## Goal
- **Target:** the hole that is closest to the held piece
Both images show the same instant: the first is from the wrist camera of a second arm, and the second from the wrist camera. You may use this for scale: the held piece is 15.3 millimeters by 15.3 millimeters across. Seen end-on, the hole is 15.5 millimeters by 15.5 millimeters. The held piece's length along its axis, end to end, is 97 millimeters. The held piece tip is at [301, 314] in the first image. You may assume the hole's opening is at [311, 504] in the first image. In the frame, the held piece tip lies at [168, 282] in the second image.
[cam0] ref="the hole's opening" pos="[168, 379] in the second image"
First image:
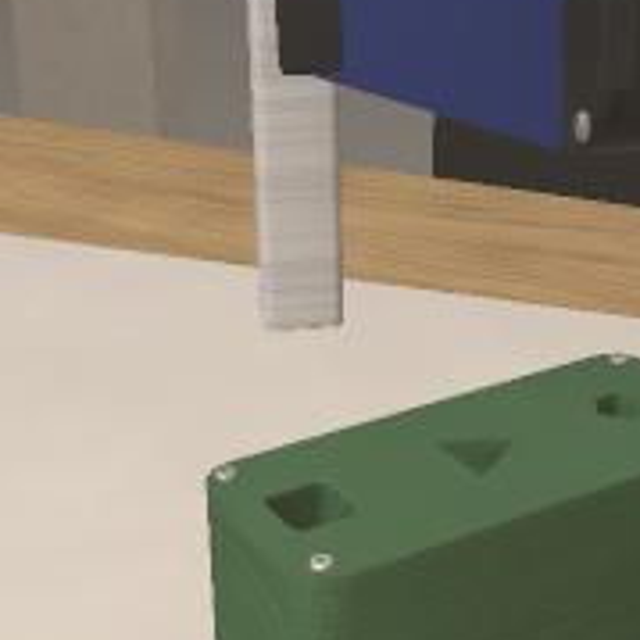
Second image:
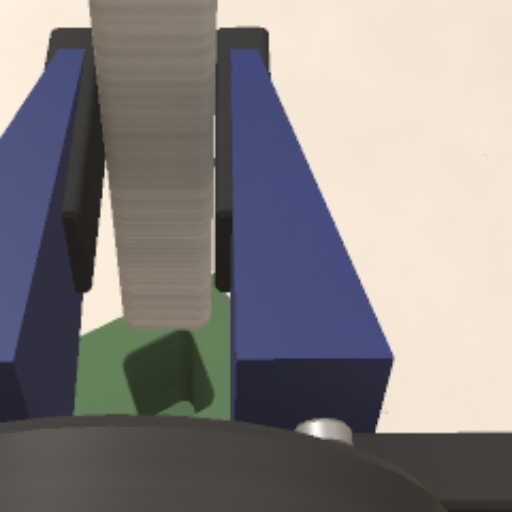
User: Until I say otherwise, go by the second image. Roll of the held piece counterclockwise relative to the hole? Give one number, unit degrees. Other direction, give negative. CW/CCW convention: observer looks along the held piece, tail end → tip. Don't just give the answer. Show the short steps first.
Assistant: Across its tip, its midline runs from [126, 282] to [211, 282]
Matched to the hole, that would run from [128, 301] to [207, 264]
So it's rolled about 24° clockwise
Final answer: -24
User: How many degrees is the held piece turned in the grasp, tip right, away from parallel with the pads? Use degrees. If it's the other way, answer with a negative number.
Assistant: -1
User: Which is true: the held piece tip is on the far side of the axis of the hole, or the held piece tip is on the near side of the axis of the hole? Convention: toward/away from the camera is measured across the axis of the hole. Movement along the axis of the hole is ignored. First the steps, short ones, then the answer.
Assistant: The second image: tip at [168, 282], hole at [168, 379]
The first image: tip at [301, 314], hole at [311, 504]
Let g be the gap along the axis, d the offset away from the second image's camera, and s the offset to the right in the second image
s ≈ 0.9 mm
In the second image it looks 14.3 mm out along the axis: 0.32 g + 0.95 d - 0.01 s = 14.3
In the first image it looks 36.3 mm out along the axis: 0.86 g - 0.09 d + 0.5 s = 36.3
Solving: g = 41.8 mm, d = 1.0 mm
Final answer: Far side
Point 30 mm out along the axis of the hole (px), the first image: [308, 370]
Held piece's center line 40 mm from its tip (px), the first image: [295, 111]
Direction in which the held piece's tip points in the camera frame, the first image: [0.02, 0.93, 0.38]
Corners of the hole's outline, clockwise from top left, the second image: [120, 358], [188, 324], [218, 401], [146, 439]
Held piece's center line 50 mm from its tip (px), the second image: [162, 129]
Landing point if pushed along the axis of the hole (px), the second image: [172, 374]
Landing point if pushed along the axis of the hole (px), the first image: [306, 502]
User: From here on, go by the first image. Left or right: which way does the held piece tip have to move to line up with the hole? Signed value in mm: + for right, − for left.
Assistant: 1.0
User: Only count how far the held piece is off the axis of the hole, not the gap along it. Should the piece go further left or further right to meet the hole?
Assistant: right
